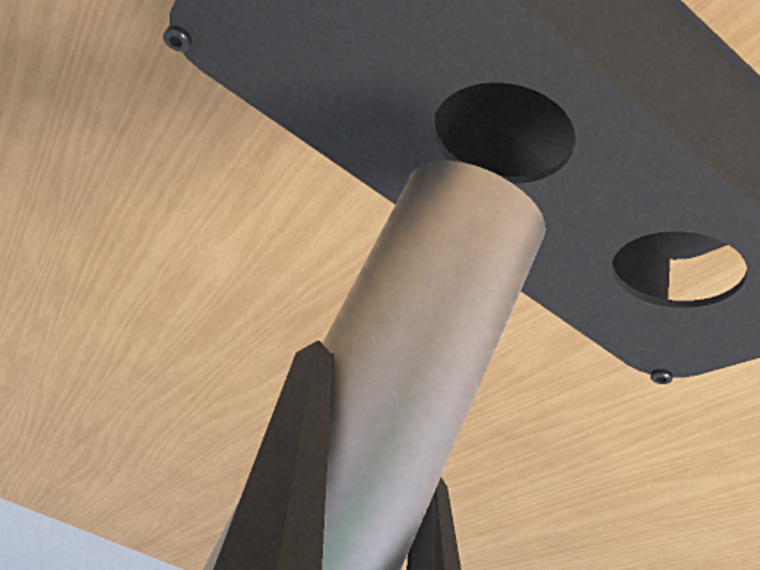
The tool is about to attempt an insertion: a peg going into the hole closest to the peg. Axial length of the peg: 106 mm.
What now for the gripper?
Tilt the peg's tail end 12° right and 8° to the near side, pivoting on its leading end. Move the peg 2.5 mm right and 5.3 mm to the far side. Then guide it straight in.
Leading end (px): (475, 207)
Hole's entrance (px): (502, 136)
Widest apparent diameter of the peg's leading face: 146 px
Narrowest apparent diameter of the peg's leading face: 72 px
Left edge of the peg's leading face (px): (409, 181)
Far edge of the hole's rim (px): (492, 181)
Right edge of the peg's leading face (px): (544, 234)
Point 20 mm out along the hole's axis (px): (489, 201)
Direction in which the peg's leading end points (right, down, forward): [0.43, -0.80, 0.42]
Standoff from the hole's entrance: 26.8 mm
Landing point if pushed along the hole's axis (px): (495, 118)
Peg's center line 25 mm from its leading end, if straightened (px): (454, 306)
